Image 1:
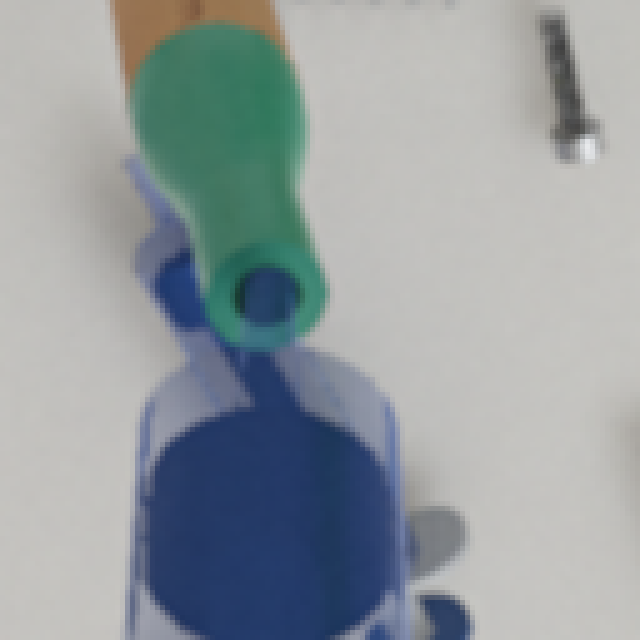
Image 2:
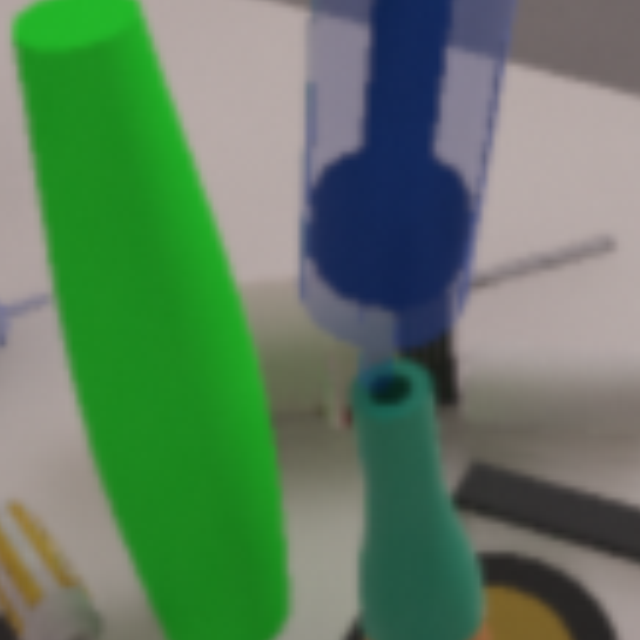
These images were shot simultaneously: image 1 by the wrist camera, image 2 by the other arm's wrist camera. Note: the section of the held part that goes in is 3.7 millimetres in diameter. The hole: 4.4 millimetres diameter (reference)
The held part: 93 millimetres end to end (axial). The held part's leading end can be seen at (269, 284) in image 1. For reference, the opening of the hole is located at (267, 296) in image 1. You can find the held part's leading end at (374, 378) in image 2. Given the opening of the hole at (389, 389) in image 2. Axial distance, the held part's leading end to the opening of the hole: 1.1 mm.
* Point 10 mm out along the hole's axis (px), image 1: (287, 373)
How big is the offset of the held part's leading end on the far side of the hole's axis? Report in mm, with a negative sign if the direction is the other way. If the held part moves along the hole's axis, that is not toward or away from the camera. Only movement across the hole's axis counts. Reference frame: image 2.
+0.5
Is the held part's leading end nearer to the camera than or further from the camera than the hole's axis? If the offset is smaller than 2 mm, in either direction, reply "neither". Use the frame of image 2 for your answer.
neither
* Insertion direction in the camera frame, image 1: [-0.10, -0.47, 0.88]
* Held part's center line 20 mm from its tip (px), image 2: (388, 237)
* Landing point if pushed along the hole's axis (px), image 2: (375, 387)
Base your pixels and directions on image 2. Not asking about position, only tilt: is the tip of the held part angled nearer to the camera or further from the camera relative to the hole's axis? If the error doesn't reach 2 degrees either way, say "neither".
Further
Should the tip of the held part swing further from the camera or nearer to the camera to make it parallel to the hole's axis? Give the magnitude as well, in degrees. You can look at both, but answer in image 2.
Nearer, 12 degrees
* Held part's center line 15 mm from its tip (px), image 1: (268, 451)
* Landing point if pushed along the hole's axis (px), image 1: (267, 276)
